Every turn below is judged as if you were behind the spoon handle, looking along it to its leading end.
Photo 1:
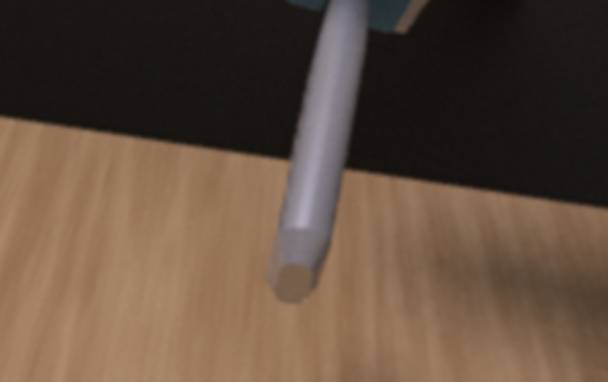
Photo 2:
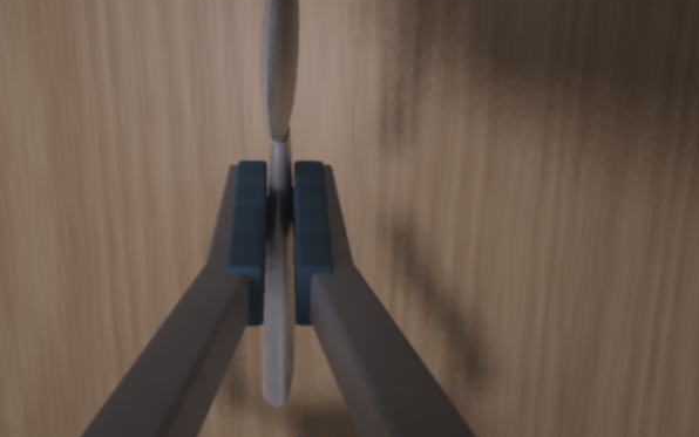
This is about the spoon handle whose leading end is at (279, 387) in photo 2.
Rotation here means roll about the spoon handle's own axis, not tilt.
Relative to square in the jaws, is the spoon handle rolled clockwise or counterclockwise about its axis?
clockwise
